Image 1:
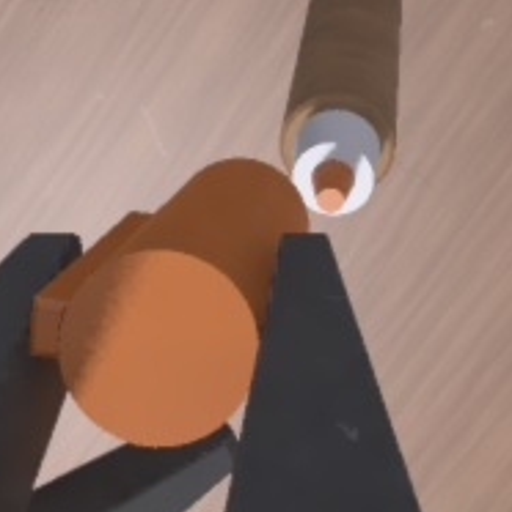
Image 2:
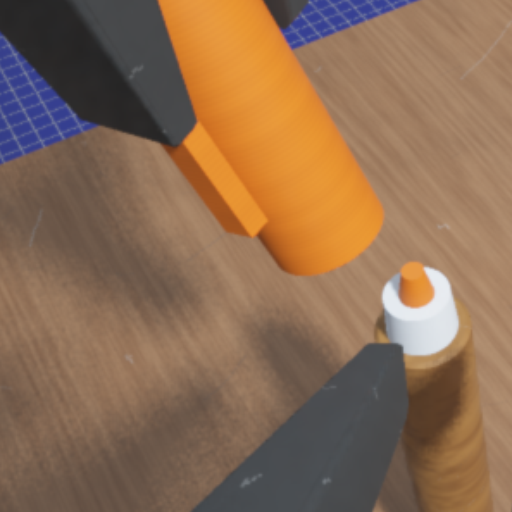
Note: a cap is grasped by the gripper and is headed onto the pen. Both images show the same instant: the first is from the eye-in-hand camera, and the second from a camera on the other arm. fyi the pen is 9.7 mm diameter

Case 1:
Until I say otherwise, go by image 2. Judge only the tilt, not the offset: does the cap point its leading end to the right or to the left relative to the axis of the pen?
right
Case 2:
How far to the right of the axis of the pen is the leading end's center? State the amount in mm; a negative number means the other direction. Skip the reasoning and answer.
-8
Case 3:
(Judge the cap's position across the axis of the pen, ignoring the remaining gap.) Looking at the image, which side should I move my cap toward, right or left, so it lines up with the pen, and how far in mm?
Right, 8 mm
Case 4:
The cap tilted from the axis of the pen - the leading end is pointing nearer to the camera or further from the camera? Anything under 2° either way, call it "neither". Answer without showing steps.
nearer
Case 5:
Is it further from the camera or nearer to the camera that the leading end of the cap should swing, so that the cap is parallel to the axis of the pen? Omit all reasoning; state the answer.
further
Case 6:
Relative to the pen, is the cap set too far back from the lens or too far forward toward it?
Too far forward toward the lens, 3 mm.
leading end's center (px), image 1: [240, 225]
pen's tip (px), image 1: [330, 200]
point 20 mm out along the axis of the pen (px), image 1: [316, 305]
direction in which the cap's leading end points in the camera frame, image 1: [0.00, -0.04, 1.00]
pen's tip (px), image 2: [412, 270]
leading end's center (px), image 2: [330, 234]
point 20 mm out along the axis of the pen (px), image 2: [392, 162]
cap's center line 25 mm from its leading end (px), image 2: [215, 56]
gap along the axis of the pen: 14 mm
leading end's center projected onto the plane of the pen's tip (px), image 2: [349, 305]
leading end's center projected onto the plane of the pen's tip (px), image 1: [256, 160]
